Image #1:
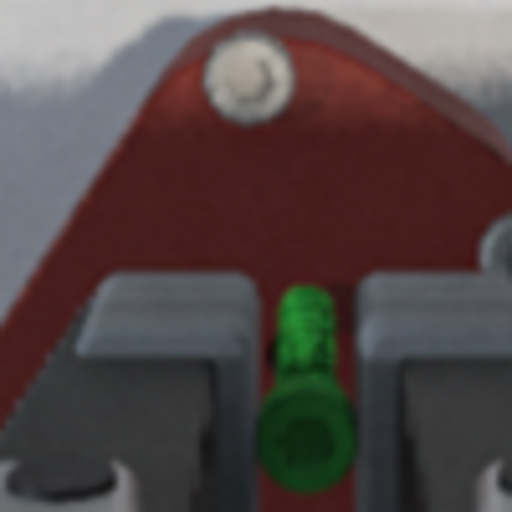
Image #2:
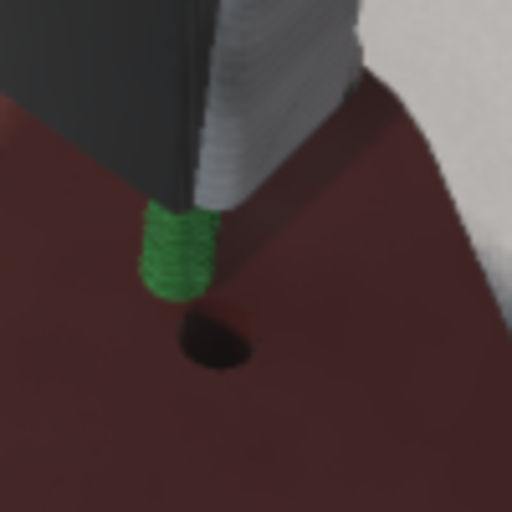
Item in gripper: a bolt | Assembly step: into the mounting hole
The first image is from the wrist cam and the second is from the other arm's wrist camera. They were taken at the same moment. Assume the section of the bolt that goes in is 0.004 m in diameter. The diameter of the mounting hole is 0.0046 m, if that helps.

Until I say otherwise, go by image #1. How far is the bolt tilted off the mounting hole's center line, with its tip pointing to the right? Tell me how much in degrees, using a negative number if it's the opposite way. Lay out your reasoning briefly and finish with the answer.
Tip at (307, 311)
30 mm back along its center line: (307, 426)
If it were straight, that would be at (307, 426)
The difference has a component of 0.0 px to the left
At about 16.44 px/mm, that's 0.0 / 16.44 = 0.0 mm
Its back end leans asin(0.0 / 30) = 0° that way
Final answer: 0

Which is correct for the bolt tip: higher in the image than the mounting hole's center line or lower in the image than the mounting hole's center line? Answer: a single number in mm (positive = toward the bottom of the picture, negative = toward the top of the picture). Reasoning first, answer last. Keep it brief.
Tip at (307, 311), mounting hole at (296, 356)
Gap along the axis ≈ 1.3 mm
Pushed straight in, it lands at (307, 307)
Its miss has a component of 49.8 px toward the top of the picture
Scale that way ≈ 13.33 px/mm
Offset = 49.8 / 13.33 = 3.7 mm
Final answer: -3.7

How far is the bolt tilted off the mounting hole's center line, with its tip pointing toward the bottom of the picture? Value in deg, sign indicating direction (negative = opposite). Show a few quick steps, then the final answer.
Tip at (307, 311)
30 mm back along its center line: (307, 426)
If it were straight, that would be at (307, 426)
The difference has a component of 0.0 px toward the top of the picture
At about 16.44 px/mm, that's 0.0 / 16.44 = 0.0 mm
Its back end leans asin(0.0 / 30) = 0° that way
Final answer: 0

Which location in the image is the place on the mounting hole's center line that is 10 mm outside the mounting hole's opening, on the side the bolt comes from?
(295, 393)

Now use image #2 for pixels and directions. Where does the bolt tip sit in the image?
(176, 272)

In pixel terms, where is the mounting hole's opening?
(218, 334)

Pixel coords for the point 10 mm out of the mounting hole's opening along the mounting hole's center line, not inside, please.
(234, 227)

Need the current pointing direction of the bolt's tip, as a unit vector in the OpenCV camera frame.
[-0.06, 0.43, 0.90]

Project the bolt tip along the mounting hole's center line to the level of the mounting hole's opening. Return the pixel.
(174, 286)

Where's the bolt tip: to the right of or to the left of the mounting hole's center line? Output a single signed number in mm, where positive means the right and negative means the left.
-2.7

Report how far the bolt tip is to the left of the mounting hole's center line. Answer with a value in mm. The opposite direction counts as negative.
2.7
